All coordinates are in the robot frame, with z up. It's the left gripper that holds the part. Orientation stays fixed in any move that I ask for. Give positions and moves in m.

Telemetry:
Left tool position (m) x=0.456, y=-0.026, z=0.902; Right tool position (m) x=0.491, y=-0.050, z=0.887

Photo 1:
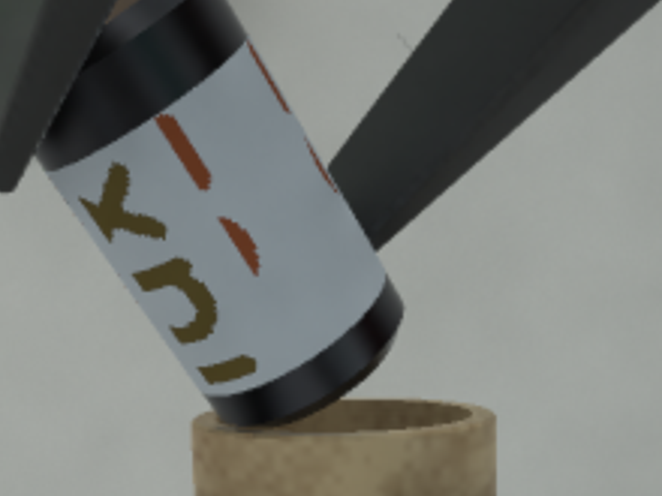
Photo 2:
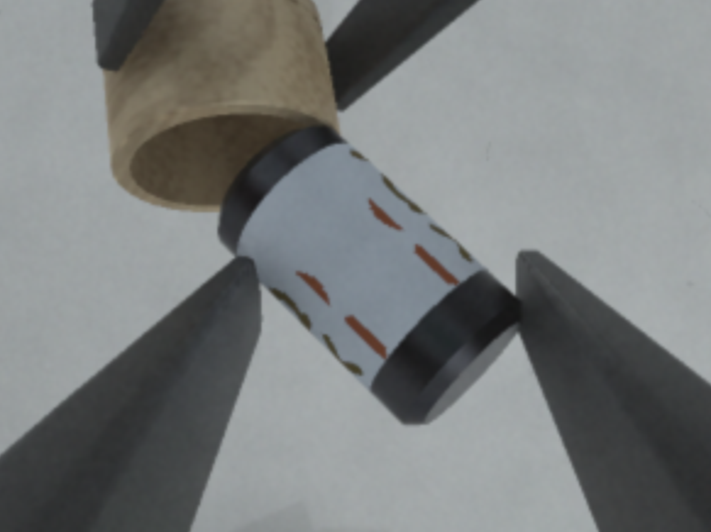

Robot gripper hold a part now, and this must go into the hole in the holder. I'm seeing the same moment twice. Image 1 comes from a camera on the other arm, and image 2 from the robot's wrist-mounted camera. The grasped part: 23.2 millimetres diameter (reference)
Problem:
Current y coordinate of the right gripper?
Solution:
-0.050
